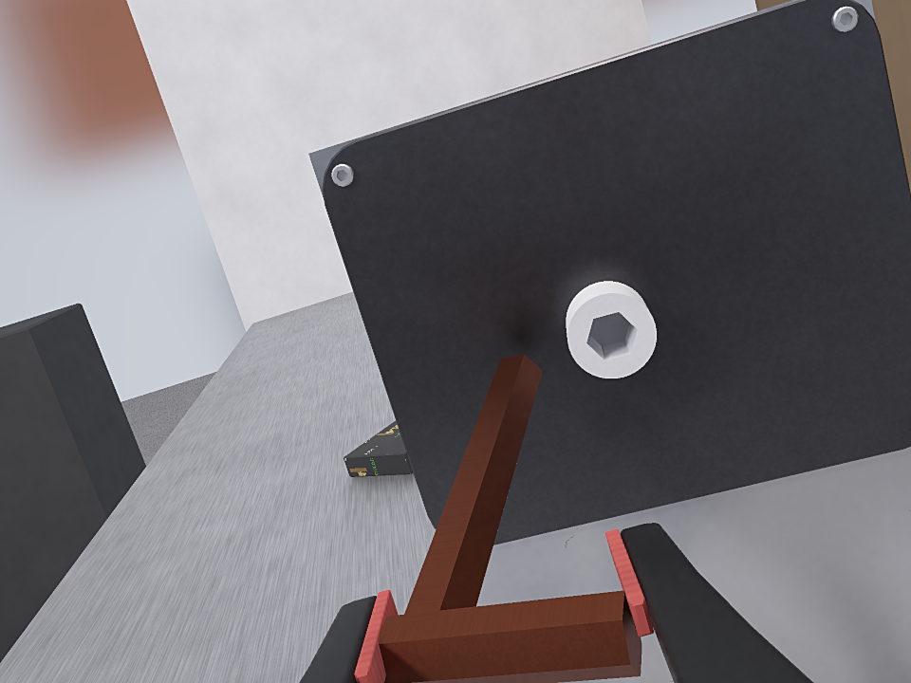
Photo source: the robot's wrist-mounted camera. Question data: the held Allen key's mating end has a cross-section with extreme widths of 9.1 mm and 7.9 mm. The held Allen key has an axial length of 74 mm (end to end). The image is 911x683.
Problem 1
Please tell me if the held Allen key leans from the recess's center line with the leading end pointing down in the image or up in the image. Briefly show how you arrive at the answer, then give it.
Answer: Leading end at (519, 373)
50 mm back along its center line: (462, 548)
If it were straight, that would be at (508, 480)
The difference has a component of 74.7 px down in the image
At about 6.98 px/mm, that's 74.7 / 6.98 = 10.7 mm
Its tail end leans asin(10.7 / 50) = 12° that way, so its leading end points up in the image
Answer: Up
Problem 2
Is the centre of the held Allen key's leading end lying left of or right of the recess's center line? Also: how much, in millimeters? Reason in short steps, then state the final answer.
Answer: Leading end at (519, 373), recess at (611, 336)
Gap along the axis ≈ 1.1 mm
Pushed straight in, it lands at (519, 372)
Its miss has a component of 91.4 px left
Scale that way ≈ 5.52 px/mm
Offset = 91.4 / 5.52 = 16.6 mm
Answer: Left, 16.6 mm
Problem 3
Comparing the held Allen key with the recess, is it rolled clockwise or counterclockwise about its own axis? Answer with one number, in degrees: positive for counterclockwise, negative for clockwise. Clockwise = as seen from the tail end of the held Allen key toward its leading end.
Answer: 0
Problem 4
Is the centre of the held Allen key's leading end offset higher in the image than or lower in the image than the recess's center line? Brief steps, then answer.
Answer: Leading end at (519, 373), recess at (611, 336)
Gap along the axis ≈ 1.1 mm
Pushed straight in, it lands at (519, 372)
Its miss has a component of 38.0 px down in the image
Scale that way ≈ 5.3 px/mm
Offset = 38.0 / 5.3 = 7.2 mm
Answer: Lower
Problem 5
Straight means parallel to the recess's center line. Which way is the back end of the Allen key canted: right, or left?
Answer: It's canted left.
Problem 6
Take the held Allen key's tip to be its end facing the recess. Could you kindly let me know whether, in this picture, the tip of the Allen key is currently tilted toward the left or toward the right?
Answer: The tip is tilted toward the right.
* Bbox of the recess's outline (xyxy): [587, 312, 636, 359]
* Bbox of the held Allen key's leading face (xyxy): [499, 356, 539, 391]
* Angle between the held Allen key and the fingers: 21°
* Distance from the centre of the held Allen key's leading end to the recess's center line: 18.0 mm
